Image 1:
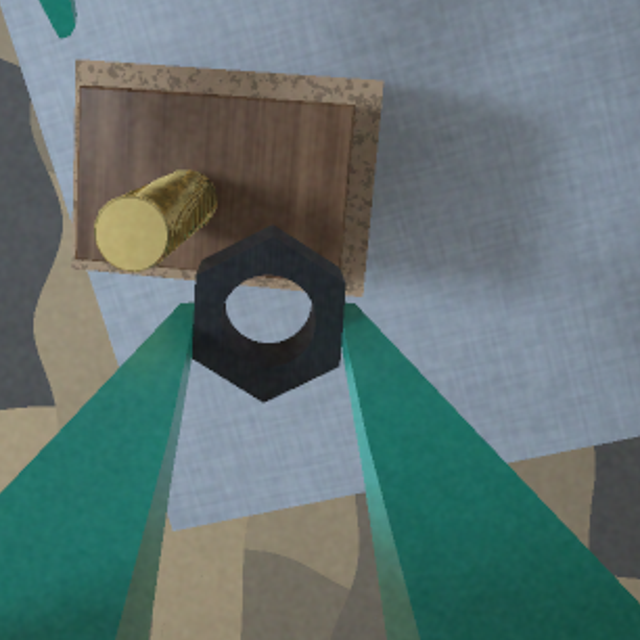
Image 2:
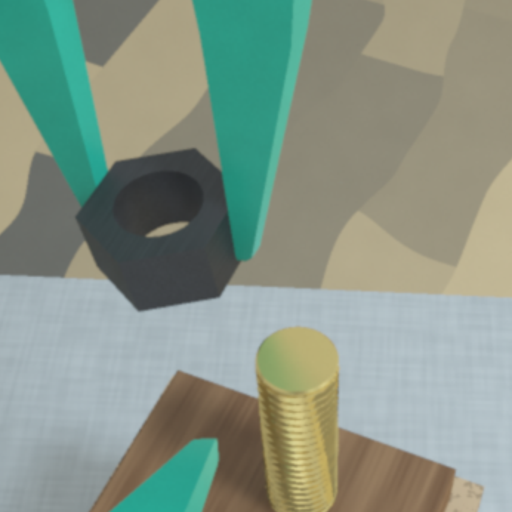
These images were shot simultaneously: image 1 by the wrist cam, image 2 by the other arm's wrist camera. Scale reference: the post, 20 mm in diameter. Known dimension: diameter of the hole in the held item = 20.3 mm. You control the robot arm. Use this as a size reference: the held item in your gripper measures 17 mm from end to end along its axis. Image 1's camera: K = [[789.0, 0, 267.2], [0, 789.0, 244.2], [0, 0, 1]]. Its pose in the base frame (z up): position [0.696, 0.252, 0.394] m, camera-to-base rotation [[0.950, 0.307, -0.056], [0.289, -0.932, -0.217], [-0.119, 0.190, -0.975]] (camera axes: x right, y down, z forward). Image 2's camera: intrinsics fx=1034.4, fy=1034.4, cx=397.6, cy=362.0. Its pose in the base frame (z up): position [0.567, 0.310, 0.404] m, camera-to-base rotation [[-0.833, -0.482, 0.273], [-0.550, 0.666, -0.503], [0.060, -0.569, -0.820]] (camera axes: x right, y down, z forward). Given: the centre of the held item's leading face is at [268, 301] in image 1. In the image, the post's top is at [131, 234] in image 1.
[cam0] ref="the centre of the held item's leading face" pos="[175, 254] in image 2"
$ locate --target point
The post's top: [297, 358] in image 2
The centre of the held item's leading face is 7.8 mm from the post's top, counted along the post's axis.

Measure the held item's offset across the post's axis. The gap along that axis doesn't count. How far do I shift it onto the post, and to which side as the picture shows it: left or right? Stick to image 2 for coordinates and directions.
25 mm to the right
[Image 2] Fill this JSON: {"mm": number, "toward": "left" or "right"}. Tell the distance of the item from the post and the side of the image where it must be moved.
{"mm": 25, "toward": "right"}
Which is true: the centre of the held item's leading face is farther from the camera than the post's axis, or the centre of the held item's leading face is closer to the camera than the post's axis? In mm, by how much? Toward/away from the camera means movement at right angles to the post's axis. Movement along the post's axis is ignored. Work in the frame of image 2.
farther, 28 mm
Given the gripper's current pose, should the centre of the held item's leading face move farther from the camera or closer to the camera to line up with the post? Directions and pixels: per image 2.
closer
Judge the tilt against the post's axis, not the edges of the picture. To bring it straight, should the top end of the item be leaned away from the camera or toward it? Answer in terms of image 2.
Lean it 2 degrees toward the camera.
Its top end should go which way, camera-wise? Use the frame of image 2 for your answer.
Toward the camera.
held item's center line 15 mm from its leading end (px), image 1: [268, 318]
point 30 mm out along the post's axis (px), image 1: [90, 260]
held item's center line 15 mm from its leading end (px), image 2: [160, 209]
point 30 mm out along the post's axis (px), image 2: [294, 275]
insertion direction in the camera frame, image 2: [-0.06, 0.57, 0.82]
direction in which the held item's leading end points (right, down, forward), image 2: [0.06, 0.59, 0.81]
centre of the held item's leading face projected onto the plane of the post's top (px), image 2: [179, 275]
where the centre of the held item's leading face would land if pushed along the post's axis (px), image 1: [272, 293]
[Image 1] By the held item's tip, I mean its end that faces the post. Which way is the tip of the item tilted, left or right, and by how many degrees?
Left, 7 degrees
